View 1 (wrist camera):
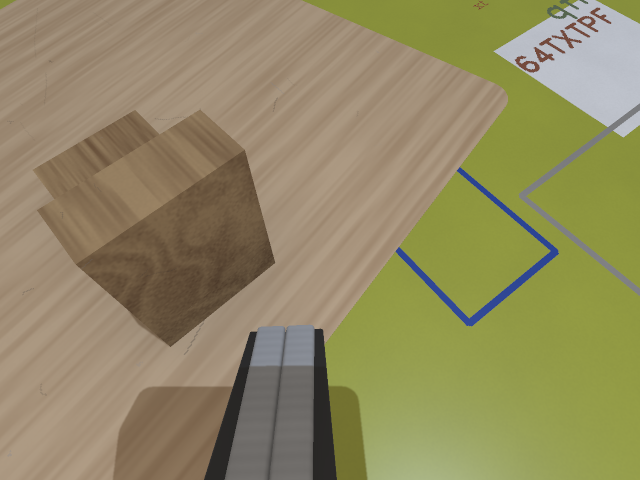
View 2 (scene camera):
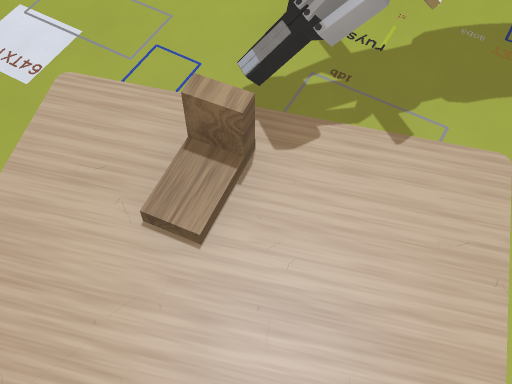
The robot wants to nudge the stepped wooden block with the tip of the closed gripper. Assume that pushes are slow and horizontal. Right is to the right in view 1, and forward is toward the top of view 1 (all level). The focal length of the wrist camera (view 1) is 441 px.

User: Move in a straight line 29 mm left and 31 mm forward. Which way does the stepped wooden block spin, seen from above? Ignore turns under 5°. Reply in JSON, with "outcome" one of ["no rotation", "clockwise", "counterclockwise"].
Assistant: {"outcome": "no rotation"}

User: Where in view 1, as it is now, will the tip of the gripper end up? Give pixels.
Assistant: (187, 247)
